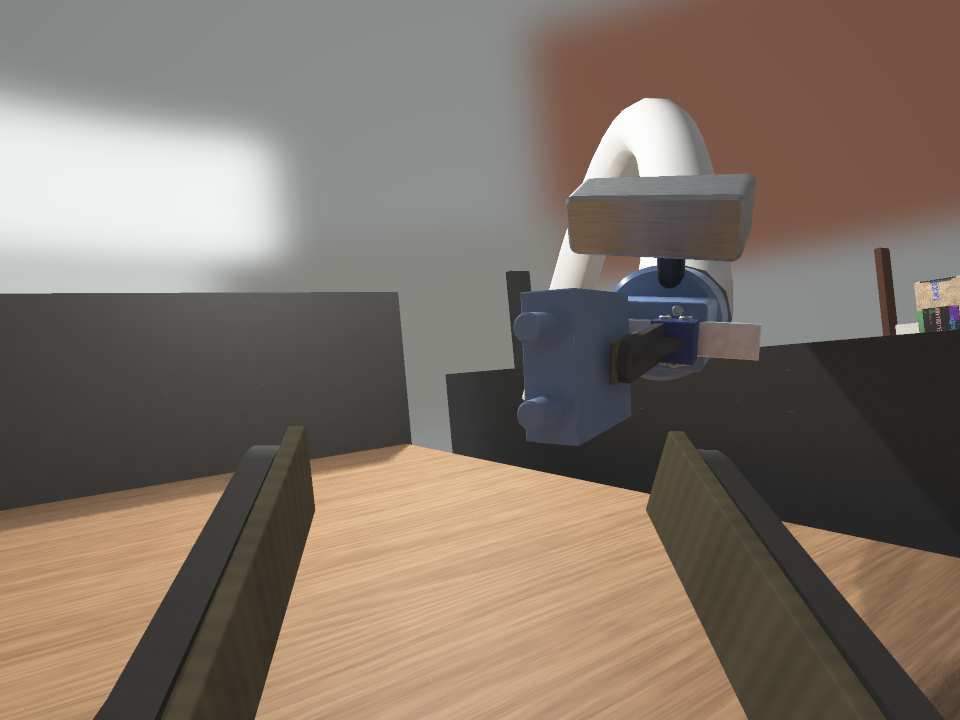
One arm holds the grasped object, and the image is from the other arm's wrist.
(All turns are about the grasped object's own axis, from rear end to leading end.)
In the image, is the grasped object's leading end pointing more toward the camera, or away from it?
toward
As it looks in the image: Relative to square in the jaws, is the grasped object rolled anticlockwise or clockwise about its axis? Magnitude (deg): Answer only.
5° anticlockwise
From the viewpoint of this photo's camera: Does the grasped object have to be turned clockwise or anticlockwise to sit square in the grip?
clockwise
